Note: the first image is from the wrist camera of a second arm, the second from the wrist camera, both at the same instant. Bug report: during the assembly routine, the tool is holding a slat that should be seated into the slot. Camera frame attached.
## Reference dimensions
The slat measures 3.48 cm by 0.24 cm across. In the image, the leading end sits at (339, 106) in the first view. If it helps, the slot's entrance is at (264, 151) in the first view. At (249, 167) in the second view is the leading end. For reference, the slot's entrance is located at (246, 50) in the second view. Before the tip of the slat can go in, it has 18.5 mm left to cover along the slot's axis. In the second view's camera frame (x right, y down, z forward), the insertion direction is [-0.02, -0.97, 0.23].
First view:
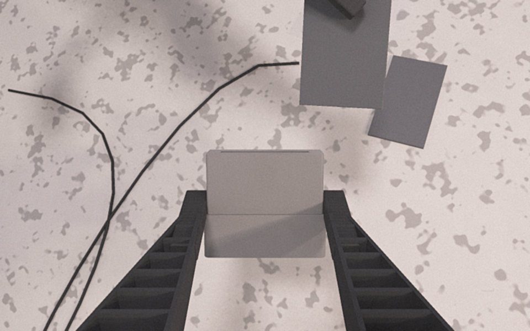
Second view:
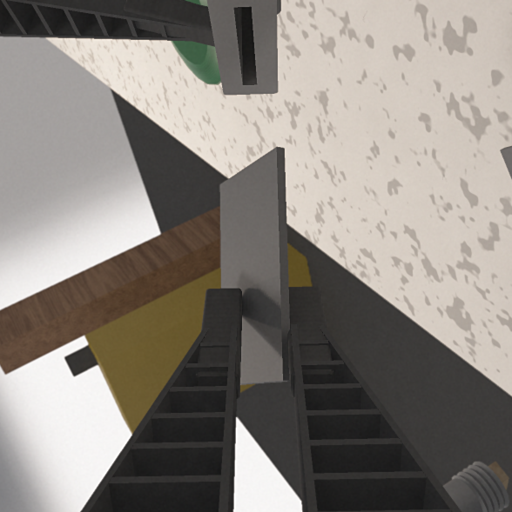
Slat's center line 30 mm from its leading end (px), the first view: (344, 30)
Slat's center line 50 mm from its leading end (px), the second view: (253, 349)
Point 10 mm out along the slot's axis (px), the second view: (247, 88)
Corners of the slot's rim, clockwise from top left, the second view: (233, 7), (251, 6), (257, 84), (242, 85)
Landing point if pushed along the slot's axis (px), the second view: (248, 105)
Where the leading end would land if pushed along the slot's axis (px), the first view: (338, 152)
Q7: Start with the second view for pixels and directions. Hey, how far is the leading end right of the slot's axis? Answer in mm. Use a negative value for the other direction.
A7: 0.4
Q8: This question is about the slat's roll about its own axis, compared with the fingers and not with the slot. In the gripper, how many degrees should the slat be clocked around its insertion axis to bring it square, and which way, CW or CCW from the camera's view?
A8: 27.7° CCW
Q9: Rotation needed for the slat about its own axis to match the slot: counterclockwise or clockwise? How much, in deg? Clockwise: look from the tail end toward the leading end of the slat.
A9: Counterclockwise, 29.0 degrees
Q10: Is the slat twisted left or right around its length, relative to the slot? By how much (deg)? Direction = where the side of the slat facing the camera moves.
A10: Right, 29.0 degrees
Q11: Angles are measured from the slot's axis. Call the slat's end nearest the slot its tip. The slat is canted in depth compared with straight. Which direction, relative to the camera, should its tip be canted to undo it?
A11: Away from the camera
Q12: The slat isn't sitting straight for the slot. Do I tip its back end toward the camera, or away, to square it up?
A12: Toward
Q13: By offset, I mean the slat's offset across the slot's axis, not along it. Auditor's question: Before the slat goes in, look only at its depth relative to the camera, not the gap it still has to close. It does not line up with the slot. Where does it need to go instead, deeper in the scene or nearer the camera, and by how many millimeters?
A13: Nearer the camera, 30.2 mm
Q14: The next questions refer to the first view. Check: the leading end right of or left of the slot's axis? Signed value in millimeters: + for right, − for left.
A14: 30.1
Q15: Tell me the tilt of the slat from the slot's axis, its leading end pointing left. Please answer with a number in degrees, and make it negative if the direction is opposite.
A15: 2.0
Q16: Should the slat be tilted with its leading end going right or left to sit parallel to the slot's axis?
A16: Right
